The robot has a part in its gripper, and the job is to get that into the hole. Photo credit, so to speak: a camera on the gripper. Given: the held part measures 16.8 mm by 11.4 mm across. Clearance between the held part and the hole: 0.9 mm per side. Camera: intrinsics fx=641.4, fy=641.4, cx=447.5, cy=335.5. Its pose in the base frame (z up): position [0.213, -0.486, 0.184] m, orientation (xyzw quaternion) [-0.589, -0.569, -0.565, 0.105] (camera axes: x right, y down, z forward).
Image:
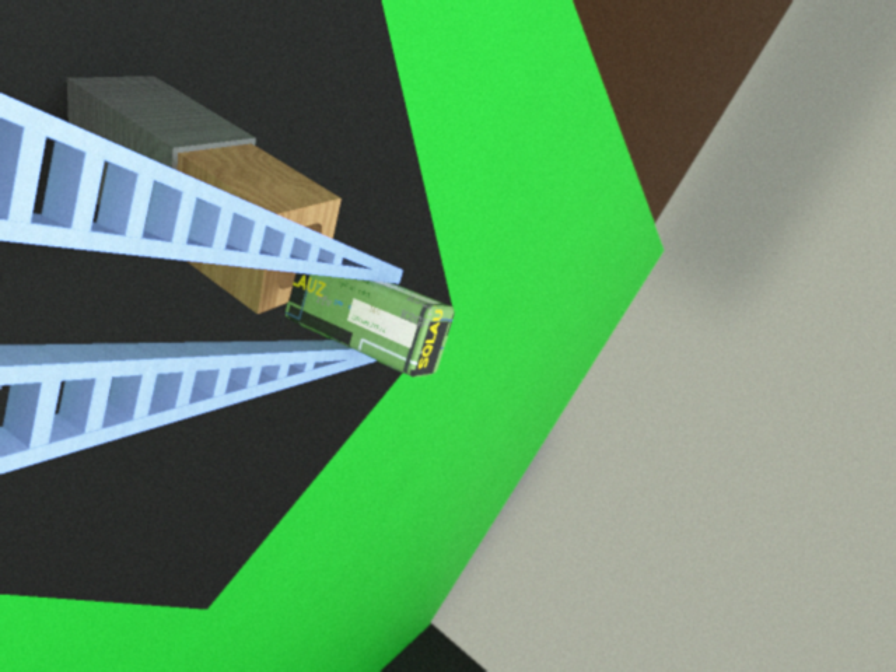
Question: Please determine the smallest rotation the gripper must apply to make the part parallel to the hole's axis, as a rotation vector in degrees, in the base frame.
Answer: [-1, 12, 0]
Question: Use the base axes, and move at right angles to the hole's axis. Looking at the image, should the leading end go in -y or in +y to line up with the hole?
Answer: +y
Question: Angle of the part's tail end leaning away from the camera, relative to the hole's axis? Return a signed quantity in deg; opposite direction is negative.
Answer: -8
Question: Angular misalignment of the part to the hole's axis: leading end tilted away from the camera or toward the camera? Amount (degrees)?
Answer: away, 8 degrees
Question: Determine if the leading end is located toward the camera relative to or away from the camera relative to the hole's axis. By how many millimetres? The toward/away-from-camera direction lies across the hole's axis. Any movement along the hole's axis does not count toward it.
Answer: toward, 7 mm
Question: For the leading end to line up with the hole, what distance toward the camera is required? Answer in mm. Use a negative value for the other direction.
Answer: -7
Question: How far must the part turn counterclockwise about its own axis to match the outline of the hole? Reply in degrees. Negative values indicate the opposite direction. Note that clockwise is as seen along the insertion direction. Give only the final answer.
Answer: +20
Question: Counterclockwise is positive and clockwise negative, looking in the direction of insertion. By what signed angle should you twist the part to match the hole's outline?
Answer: +20°
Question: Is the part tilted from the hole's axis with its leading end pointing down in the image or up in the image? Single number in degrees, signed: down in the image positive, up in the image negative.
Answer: +9
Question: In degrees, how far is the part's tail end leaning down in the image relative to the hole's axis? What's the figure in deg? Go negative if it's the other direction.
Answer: -9
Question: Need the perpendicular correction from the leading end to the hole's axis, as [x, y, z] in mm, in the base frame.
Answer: [-0.3, 9.1, 0.0]
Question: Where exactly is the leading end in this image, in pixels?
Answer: [306, 287]
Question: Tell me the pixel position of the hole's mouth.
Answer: [300, 256]
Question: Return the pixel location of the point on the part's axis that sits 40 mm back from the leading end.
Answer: [434, 342]
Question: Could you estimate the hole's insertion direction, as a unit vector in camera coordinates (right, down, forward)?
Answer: [-0.78, -0.52, 0.34]
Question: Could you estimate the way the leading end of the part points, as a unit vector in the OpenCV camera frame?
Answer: [-0.82, -0.34, 0.45]
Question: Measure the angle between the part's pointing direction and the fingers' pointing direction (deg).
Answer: 90 degrees
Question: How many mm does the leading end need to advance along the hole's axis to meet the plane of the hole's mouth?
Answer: 11 mm
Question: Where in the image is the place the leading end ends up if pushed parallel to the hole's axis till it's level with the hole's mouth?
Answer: [274, 265]
